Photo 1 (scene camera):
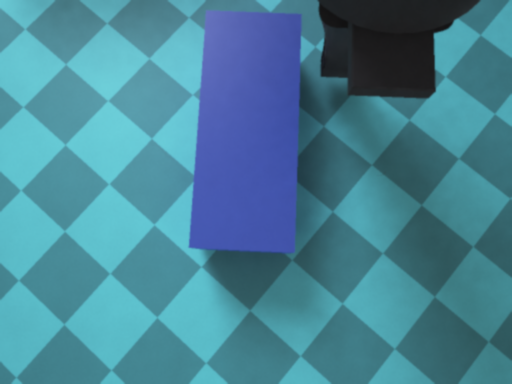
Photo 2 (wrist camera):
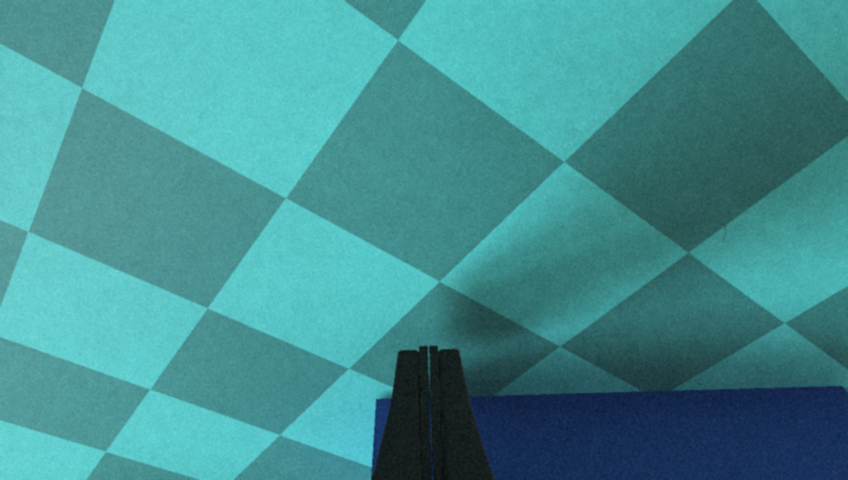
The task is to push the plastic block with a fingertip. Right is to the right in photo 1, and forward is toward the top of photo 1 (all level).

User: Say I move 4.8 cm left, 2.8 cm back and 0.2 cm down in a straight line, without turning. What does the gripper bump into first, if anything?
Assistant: The plastic block
